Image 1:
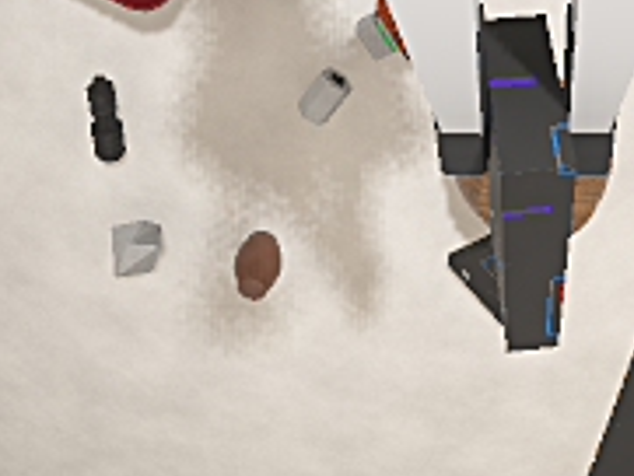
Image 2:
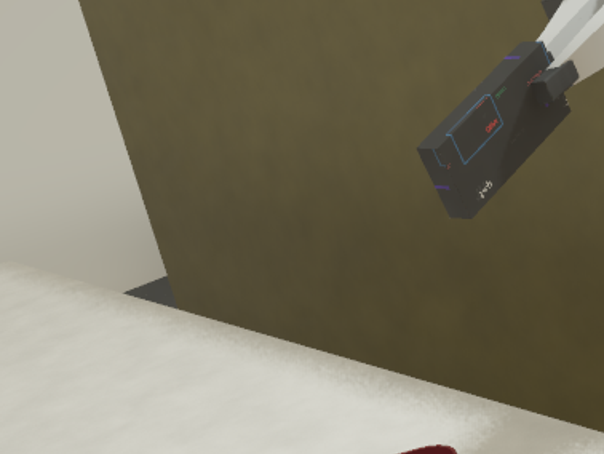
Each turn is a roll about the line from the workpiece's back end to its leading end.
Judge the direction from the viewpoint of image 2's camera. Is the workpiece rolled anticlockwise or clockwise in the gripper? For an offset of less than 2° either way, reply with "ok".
Clockwise

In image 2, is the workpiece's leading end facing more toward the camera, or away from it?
Toward
